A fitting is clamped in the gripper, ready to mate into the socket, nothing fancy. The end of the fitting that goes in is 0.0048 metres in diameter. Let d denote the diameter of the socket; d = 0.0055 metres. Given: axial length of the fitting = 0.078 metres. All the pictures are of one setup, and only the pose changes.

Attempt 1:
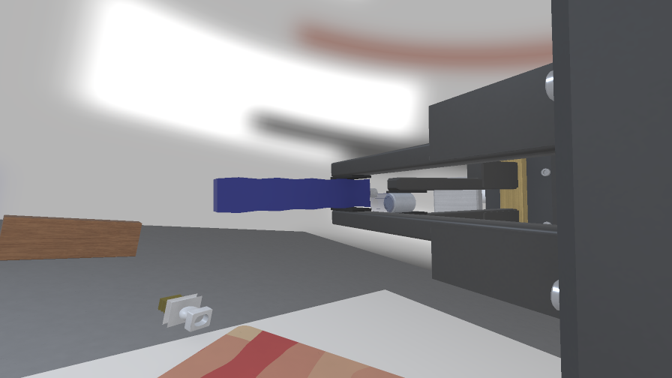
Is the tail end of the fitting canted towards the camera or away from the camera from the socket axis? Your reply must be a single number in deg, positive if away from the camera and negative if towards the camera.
-4
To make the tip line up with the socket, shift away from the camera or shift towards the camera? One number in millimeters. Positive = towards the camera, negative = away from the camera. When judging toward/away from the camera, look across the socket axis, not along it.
-0.5
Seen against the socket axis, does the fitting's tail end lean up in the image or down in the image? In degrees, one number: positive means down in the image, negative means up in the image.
0
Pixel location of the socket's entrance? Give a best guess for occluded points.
(375, 203)
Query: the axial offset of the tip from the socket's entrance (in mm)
0.3 mm

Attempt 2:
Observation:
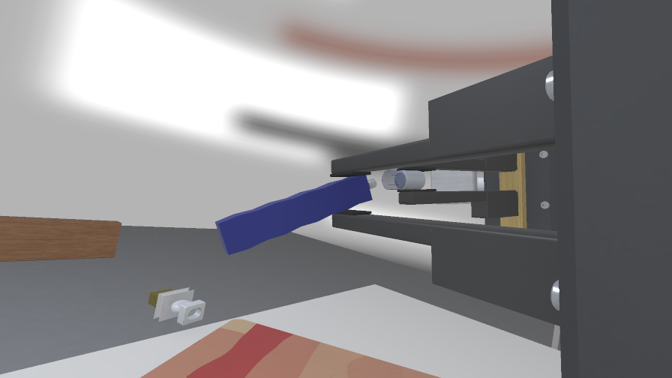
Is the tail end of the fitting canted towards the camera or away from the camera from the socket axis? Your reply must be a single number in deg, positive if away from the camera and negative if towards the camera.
-1
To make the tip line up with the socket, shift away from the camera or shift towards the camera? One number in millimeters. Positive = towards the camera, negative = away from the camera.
-0.2
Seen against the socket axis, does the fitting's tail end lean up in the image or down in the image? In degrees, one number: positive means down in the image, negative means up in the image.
16
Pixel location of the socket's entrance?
(387, 179)
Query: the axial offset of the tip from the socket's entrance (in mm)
9.1 mm

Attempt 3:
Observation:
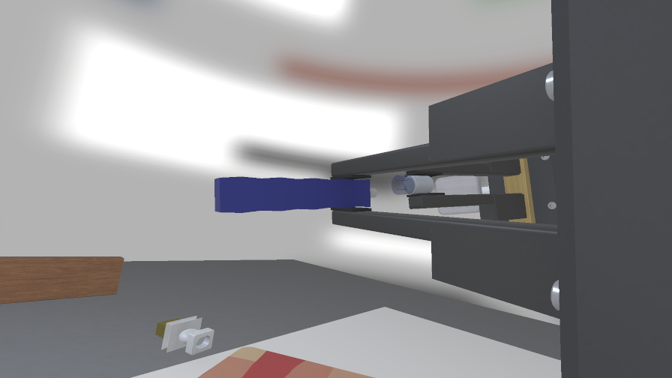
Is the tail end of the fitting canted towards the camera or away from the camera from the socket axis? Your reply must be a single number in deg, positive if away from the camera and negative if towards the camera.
-4
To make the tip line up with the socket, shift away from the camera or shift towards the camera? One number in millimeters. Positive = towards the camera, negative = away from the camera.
-0.3
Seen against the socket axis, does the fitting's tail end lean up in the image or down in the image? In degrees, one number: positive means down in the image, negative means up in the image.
0
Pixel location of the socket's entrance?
(397, 184)
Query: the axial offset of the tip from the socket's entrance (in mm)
15.8 mm

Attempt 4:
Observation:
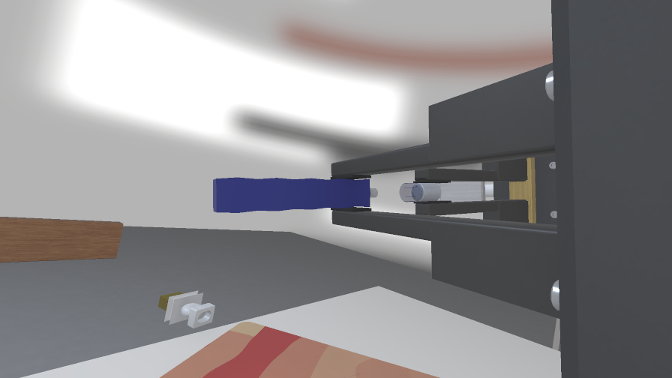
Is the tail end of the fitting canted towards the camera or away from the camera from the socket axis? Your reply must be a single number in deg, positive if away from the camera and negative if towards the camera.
0
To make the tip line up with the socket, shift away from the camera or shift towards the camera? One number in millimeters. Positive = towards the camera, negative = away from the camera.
0.0
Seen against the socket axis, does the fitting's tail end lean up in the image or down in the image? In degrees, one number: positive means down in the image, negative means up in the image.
0
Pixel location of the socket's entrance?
(405, 192)
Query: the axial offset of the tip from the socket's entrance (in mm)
20.8 mm

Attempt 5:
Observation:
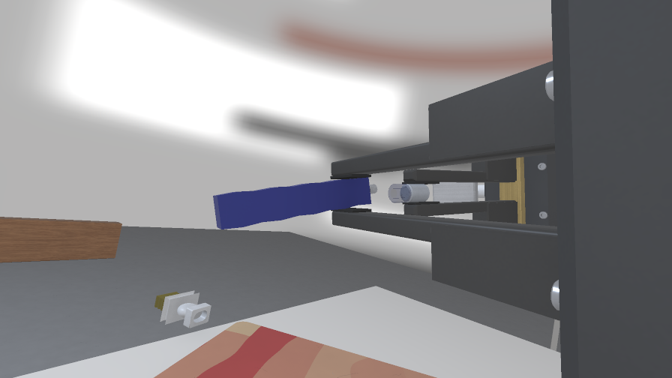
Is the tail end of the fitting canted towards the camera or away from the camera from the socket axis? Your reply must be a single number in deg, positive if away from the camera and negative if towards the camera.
-2
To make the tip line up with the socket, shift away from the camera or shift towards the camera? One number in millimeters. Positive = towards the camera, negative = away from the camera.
-4.4
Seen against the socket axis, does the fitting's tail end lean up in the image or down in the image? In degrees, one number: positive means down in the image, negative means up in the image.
6
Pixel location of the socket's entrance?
(393, 193)
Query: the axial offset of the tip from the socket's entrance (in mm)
16.6 mm

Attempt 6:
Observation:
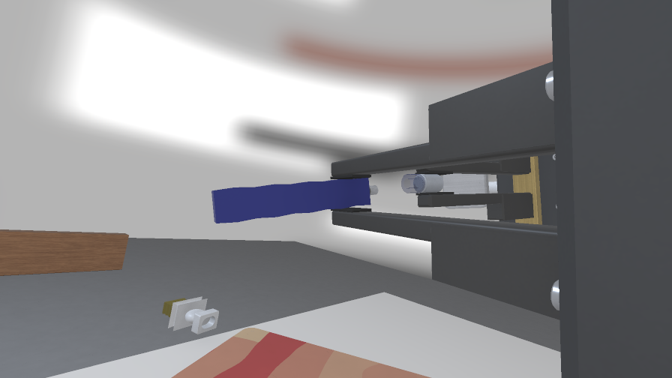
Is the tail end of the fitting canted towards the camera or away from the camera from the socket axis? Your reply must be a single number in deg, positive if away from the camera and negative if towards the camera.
2
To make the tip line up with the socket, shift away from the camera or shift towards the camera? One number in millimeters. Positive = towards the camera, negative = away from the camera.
0.1
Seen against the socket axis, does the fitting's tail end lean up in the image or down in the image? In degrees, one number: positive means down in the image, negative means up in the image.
4
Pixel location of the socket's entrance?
(407, 183)
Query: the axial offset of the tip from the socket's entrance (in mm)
21.3 mm
